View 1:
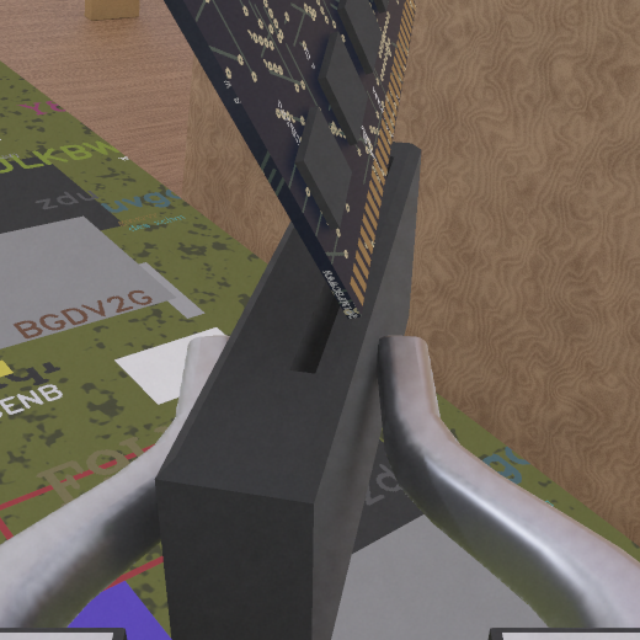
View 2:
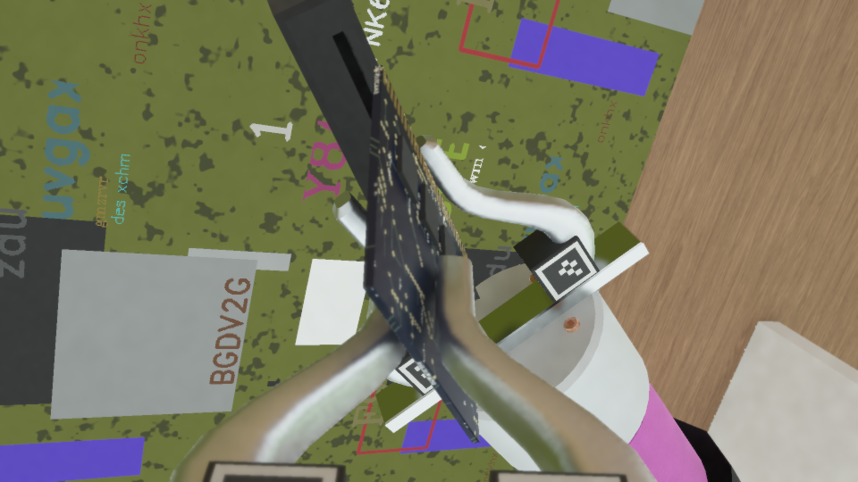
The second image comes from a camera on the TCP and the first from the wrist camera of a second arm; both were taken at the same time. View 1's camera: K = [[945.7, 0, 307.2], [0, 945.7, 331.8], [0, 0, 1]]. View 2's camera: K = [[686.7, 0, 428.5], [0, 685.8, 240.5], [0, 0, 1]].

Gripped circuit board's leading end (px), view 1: (388,138)
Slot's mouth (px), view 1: (352,242)
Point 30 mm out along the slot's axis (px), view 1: (360,22)
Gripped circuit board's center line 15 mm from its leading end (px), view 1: (344,41)
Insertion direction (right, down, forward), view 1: [-0.01, 0.84, 0.54]
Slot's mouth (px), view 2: (396,159)
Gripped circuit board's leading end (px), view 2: (428,176)
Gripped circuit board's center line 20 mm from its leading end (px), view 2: (430,250)
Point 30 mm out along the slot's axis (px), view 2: (430,215)
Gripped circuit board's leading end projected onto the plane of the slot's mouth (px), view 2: (411,150)
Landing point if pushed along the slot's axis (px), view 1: (382,244)

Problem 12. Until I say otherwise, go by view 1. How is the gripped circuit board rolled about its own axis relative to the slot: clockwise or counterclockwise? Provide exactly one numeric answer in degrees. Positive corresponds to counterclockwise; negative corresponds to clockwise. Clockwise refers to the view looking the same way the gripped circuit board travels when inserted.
-1

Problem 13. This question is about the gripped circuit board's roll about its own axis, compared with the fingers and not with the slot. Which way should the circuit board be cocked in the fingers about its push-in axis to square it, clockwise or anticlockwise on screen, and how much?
clockwise, 18°

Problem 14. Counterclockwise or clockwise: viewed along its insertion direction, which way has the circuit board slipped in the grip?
It has slipped counterclockwise in the grip.

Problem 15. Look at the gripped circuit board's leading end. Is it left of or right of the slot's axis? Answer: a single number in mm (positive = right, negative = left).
+4.2

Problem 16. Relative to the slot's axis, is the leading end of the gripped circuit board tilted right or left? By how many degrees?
23° right

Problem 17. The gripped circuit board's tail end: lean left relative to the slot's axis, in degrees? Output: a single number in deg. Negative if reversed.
+23

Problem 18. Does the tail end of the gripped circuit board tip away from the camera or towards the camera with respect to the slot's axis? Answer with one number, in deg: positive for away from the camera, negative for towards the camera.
-14

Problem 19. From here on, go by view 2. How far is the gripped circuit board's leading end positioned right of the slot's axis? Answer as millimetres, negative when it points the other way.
+3.8

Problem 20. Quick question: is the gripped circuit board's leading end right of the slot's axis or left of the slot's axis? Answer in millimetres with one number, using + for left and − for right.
-3.8

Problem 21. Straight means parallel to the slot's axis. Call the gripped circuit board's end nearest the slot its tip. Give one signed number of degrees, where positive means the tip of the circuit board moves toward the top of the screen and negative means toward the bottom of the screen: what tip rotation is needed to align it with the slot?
-23

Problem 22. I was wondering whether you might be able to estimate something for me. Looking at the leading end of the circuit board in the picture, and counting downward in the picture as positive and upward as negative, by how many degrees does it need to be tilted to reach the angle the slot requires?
+23°
